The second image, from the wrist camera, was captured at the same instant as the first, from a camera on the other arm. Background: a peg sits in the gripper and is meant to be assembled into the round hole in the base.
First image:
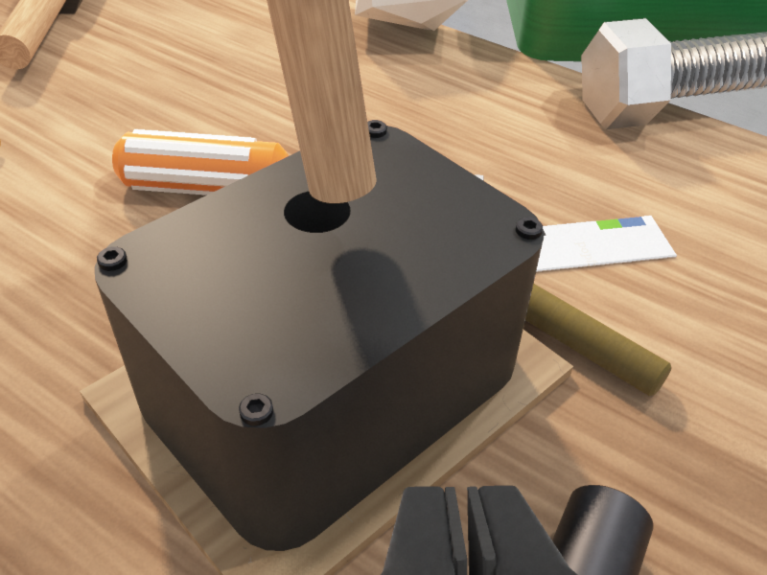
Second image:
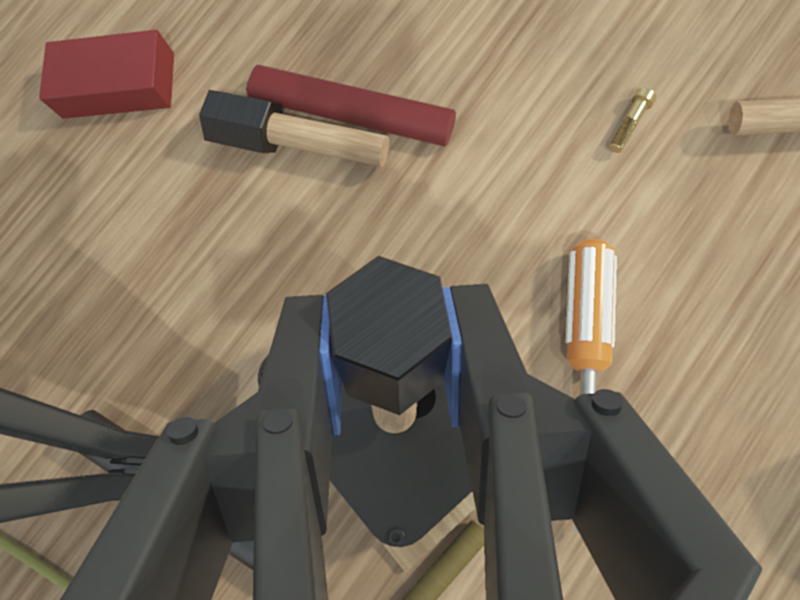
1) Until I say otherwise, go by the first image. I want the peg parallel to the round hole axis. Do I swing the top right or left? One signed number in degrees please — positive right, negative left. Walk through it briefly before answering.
Lower end at (342, 183)
30 mm back along its center line: (314, 36)
If it were straight, that would be at (339, 41)
The difference has a component of 24.7 px left
At about 5.88 px/mm, that's 24.7 / 5.88 = 4.2 mm
Its top leans asin(4.2 / 30) = 8° that way, so its lower end points right
Answer: 8
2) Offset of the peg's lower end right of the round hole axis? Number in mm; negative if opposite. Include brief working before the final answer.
Lower end at (342, 183), round hole at (317, 210)
Gap along the axis ≈ 11.6 mm
Pushed straight in, it lands at (343, 228)
Its miss has a component of 25.5 px right
Scale that way ≈ 4.77 px/mm
Offset = 25.5 / 4.77 = 5.3 mm
Answer: 5.3
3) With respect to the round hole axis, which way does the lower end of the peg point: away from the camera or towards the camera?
towards
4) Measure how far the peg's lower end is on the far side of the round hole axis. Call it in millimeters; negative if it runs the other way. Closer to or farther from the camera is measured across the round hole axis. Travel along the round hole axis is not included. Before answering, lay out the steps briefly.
Lower end at (342, 183), round hole at (317, 210)
Gap along the axis ≈ 11.6 mm
Pushed straight in, it lands at (343, 228)
Its miss has a component of 18.2 px towards the camera
Scale that way ≈ 3.09 px/mm
Offset = 18.2 / 3.09 = 5.9 mm
Answer: -5.9
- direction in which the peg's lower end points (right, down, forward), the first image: [0.12, 0.76, 0.64]
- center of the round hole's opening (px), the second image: (414, 397)
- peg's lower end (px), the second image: (394, 411)
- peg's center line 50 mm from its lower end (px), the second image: (391, 365)
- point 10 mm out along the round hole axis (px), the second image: (412, 394)
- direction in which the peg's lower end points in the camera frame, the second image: [0.02, 0.38, 0.92]
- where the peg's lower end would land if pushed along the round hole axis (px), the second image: (398, 414)
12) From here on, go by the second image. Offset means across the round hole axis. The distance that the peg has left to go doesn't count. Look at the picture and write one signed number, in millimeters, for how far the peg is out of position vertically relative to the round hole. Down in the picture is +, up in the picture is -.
+5.6 mm
